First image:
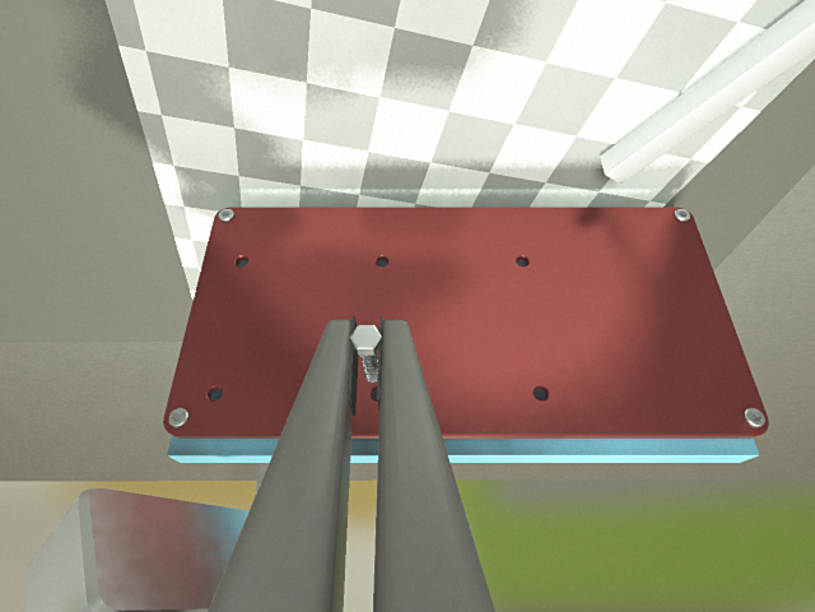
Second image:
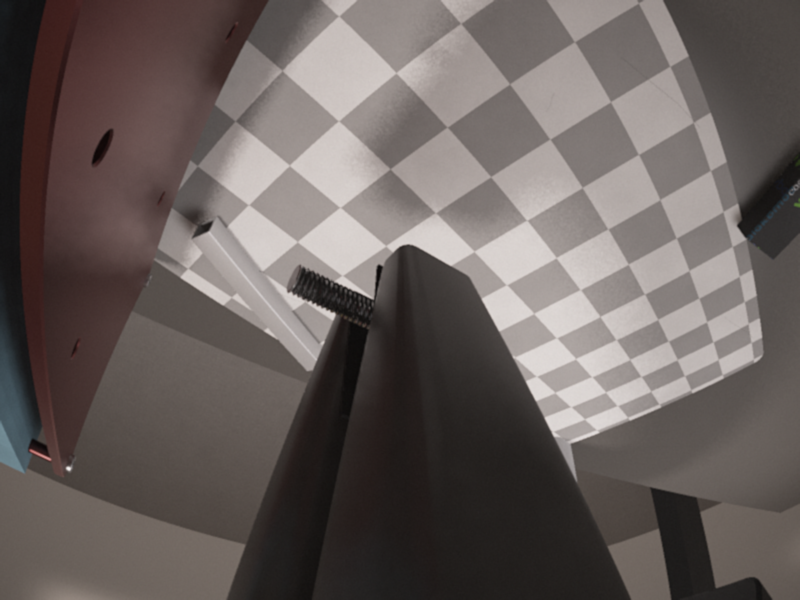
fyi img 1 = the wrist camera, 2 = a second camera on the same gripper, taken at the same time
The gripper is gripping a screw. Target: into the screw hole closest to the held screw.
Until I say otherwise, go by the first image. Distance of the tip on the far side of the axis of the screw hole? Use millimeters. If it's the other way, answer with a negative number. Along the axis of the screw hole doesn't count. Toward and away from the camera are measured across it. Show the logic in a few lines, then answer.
The first image: tip at (372, 375), screw hole at (377, 393)
The second image: tip at (292, 278), screw hole at (102, 148)
Let g be the gap along the axis, d the offset away from the first image's camera, and s the offset to the right in the first image
s ≈ -0.7 mm
In the first image it looks 4.8 mm out along the axis: 0.34 g + 0.94 d + 0.01 s = 4.8
In the second image it looks 27.2 mm out along the axis: 0.96 g + 0.18 d + 0.23 s = 27.2
Solving: g = 29.5 mm, d = -5.6 mm
So: -5.6
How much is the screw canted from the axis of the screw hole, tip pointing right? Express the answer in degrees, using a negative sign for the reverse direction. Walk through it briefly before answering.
Tip at (372, 375)
20 mm back along its center line: (367, 343)
If it were straight, that would be at (367, 343)
The difference has a component of 0.2 px left
At about 4.31 px/mm, that's 0.2 / 4.31 = 0.0 mm
Its back end leans asin(0.0 / 20) = 0° that way
So: 0
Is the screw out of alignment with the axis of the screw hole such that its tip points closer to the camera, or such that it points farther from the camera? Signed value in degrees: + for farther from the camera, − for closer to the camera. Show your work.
Tip at (372, 375)
20 mm back along its center line: (367, 343)
If it were straight, that would be at (367, 343)
The difference has a component of 0.0 px farther from the camera
At about 3.88 px/mm, that's 0.0 / 3.88 = 0.0 mm
Its back end leans asin(0.0 / 20) = 0° that way
So: 0
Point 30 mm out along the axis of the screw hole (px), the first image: (372, 355)
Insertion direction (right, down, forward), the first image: [0.00, 0.50, 0.87]
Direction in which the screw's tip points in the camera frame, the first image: [0.00, 0.50, 0.87]
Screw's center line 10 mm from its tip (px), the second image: (361, 310)
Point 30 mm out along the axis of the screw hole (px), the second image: (303, 247)
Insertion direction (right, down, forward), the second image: [-0.81, -0.40, -0.42]
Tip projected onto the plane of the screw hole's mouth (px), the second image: (79, 174)
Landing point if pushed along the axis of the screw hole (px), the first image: (378, 410)
